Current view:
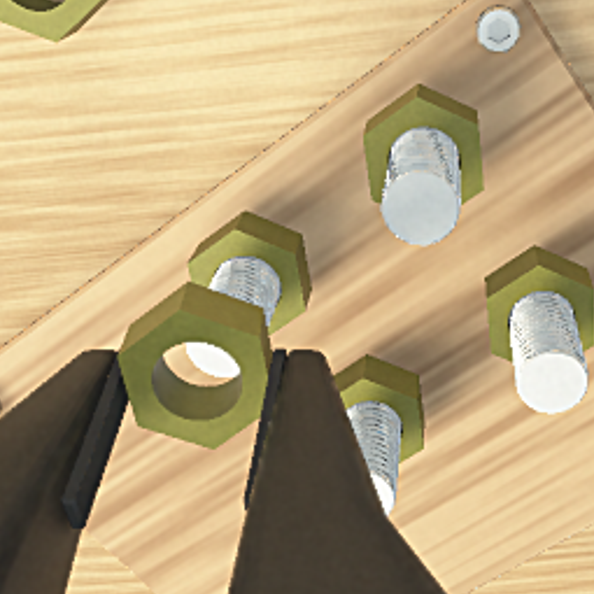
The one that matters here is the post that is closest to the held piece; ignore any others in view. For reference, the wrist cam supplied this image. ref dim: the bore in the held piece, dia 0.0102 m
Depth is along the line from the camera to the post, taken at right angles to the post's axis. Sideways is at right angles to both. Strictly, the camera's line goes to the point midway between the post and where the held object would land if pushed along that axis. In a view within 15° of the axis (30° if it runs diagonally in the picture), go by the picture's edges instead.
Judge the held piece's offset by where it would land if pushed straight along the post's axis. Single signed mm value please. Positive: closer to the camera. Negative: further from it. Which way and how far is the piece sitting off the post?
3.7
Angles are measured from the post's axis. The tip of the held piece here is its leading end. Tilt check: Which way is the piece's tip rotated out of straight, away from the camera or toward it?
The tip is rotated 3° away from the camera.
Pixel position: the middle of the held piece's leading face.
(205, 349)
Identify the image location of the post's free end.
(221, 346)
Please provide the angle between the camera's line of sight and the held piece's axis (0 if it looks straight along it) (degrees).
27
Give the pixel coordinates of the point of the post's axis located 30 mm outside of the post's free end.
(165, 474)
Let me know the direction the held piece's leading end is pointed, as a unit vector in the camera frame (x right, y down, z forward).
[-0.11, -0.47, 0.88]
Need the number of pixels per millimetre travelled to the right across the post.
7.8
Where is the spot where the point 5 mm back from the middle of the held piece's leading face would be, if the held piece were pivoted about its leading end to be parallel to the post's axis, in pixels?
(196, 368)
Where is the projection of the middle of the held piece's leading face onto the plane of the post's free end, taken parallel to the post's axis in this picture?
(219, 318)
